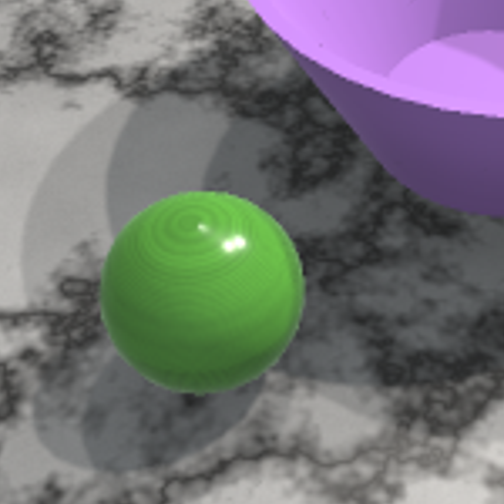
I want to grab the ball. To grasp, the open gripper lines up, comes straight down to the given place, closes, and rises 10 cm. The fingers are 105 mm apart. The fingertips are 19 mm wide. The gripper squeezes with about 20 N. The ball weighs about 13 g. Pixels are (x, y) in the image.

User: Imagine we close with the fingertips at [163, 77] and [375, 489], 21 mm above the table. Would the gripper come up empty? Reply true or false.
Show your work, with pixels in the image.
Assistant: Way in: clear.
The fingers overlap it by 14 mm from their tips.
Width at the pads: 33 mm
Once gripped, the pads press on it about 15° from head-on.
Weight: about 13 g
Center of mass: [203, 291], 9 mm horizontally from the middle of where it's gripped
The pads can hold that.
Answer: false
